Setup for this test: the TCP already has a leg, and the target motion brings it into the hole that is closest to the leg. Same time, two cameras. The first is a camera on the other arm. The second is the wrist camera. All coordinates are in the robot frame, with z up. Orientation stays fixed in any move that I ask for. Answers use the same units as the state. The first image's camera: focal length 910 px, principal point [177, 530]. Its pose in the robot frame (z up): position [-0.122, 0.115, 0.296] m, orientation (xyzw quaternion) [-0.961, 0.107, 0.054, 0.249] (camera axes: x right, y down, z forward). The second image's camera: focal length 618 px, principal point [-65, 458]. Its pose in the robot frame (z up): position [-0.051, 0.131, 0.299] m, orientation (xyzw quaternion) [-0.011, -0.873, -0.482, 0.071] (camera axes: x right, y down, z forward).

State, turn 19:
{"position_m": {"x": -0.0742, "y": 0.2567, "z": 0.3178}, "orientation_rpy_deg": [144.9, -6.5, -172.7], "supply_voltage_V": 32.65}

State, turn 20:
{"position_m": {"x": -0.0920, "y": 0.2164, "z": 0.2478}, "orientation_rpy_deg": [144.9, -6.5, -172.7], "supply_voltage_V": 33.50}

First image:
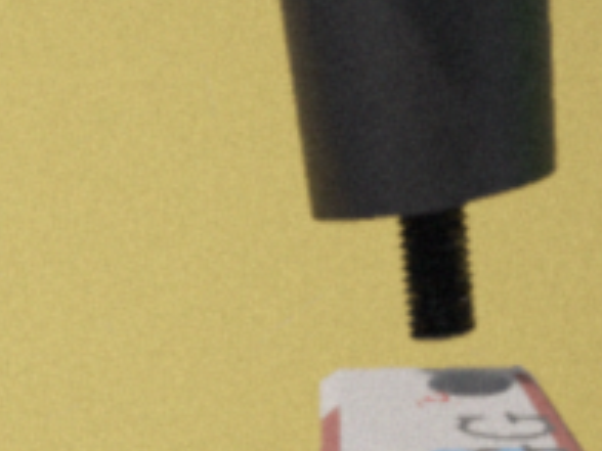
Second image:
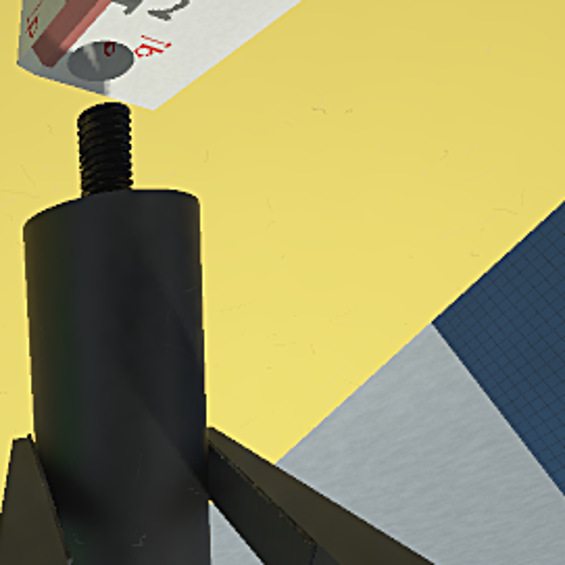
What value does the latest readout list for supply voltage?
33.50 V
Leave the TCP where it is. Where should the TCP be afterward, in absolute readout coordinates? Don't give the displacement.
{"x": -0.0920, "y": 0.2164, "z": 0.2478}
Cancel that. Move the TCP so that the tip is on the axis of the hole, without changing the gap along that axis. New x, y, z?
{"x": -0.0897, "y": 0.2134, "z": 0.2494}
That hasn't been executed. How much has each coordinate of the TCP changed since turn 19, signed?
{"x": -0.0178, "y": -0.0403, "z": -0.0700}
